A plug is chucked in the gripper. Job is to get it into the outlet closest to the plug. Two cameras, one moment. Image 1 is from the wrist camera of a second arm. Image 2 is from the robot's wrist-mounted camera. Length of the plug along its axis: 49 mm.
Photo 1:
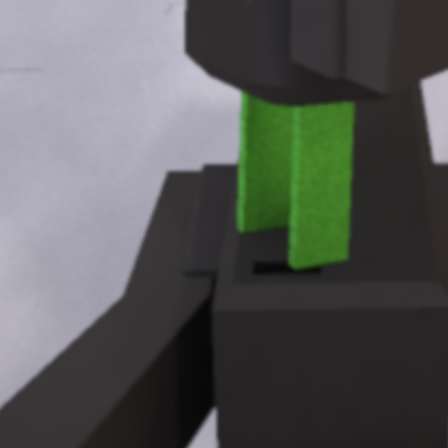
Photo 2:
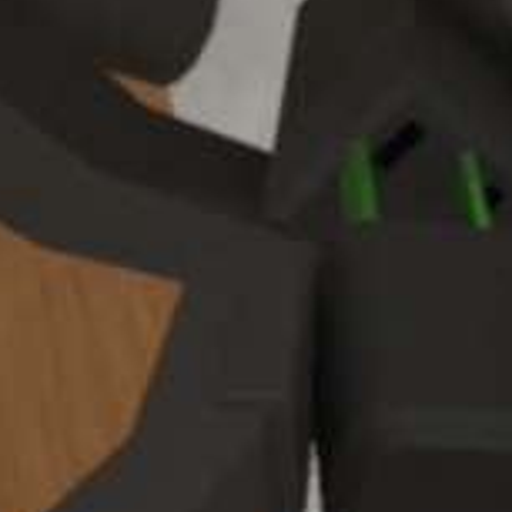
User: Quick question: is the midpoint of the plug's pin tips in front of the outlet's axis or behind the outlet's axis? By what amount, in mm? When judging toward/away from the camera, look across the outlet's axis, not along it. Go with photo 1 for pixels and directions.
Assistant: in front, 4.6 mm
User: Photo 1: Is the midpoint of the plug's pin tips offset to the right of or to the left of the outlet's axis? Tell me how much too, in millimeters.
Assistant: right, 0.1 mm
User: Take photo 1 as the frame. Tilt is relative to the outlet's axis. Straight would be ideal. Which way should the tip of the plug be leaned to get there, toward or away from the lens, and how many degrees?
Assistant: Away from the lens, 12°
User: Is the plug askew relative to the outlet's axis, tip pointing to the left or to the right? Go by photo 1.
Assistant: left
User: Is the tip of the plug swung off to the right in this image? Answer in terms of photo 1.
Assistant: No.
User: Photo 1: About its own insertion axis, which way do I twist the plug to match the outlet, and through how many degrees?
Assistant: Clockwise, through 30 degrees.
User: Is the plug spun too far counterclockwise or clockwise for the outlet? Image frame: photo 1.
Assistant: Counterclockwise
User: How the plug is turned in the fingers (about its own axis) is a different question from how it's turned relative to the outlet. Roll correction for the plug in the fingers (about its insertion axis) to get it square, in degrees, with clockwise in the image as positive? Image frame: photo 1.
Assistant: -14°
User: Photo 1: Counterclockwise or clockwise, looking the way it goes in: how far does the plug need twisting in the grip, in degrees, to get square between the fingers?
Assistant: counterclockwise, 14 degrees
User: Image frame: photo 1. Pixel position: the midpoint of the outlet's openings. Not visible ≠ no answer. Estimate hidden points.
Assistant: (289, 237)
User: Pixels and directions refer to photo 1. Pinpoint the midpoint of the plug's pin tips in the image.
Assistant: (290, 246)
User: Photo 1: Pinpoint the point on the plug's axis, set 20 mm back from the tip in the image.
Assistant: (296, 69)
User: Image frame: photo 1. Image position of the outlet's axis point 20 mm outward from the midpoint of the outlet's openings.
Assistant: (288, 77)
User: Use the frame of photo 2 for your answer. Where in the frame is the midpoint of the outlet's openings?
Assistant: (438, 178)
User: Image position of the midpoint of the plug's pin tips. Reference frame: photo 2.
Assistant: (407, 164)
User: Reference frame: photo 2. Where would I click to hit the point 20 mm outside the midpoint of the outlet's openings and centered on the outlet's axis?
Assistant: (437, 276)
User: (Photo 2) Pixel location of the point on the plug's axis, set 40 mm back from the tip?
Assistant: (452, 429)
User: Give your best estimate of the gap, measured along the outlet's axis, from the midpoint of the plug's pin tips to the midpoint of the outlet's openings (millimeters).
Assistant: 1.6 mm
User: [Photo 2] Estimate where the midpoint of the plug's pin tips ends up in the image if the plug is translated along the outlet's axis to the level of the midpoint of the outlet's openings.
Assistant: (407, 157)
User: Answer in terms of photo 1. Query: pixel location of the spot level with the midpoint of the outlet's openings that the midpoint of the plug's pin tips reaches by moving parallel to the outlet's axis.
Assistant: (290, 258)
